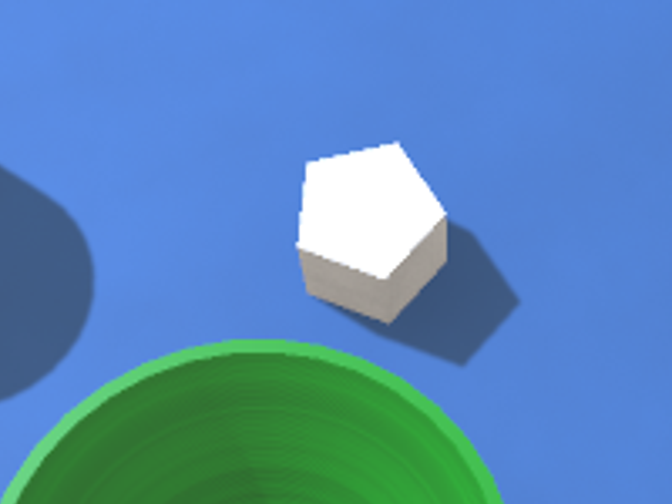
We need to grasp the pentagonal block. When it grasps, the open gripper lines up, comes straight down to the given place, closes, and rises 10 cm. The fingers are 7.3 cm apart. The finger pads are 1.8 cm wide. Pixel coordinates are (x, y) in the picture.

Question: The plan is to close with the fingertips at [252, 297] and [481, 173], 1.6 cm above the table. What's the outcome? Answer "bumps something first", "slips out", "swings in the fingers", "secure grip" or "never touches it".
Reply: secure grip
